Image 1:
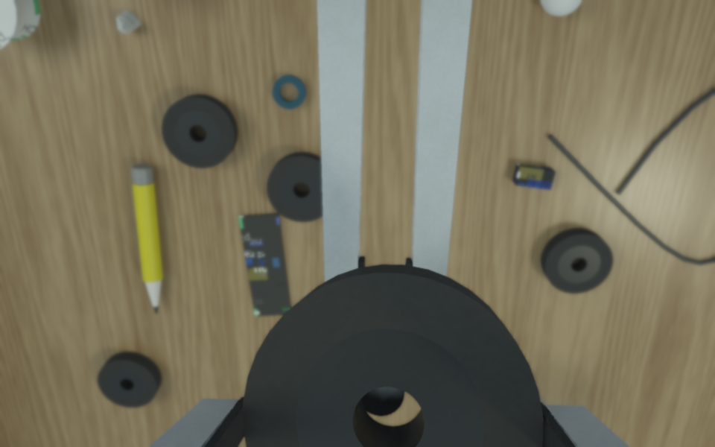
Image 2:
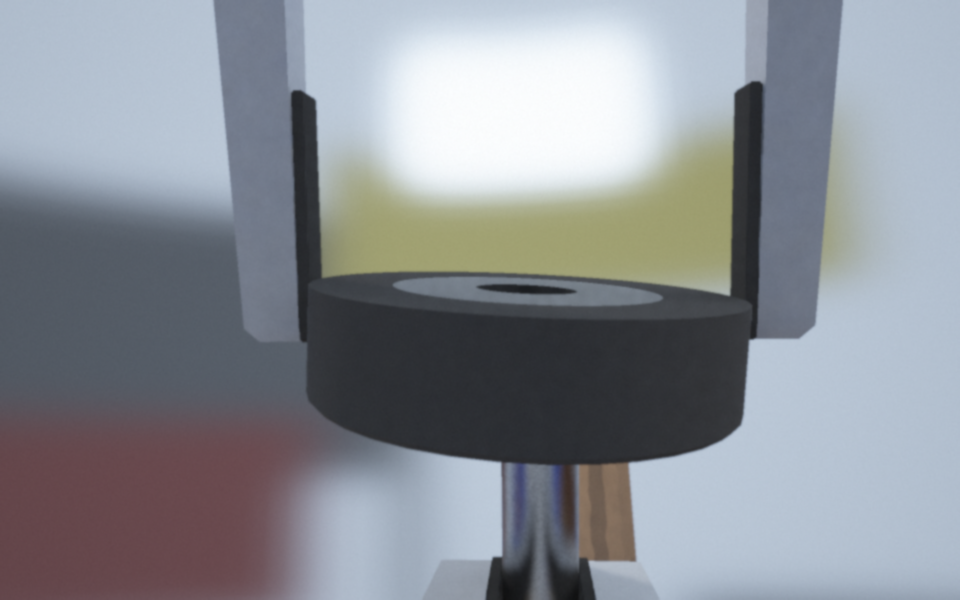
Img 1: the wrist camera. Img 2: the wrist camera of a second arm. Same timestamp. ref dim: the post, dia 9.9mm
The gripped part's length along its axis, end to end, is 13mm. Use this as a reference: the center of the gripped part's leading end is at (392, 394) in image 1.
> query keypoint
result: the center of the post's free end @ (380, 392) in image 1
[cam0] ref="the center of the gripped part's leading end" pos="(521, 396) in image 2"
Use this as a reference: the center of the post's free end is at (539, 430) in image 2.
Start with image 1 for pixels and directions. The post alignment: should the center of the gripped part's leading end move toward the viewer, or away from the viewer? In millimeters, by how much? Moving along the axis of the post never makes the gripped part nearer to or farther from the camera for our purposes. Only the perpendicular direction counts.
1.5 mm away
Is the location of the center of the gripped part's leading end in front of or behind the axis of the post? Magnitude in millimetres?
1.5 mm in front
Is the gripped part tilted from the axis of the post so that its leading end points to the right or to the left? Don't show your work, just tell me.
right
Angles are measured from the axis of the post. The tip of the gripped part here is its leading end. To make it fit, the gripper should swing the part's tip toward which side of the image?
Left
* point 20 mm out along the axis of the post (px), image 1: (378, 435)
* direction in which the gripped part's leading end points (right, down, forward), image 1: [0.11, -0.03, 0.99]
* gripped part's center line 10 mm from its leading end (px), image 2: (525, 316)
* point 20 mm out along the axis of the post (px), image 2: (538, 273)
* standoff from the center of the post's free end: 4.8 mm
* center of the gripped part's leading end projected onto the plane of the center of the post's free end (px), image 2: (521, 434)
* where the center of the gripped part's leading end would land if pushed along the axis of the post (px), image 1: (391, 386)
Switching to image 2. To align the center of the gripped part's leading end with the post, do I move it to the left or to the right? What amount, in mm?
2.3 mm right
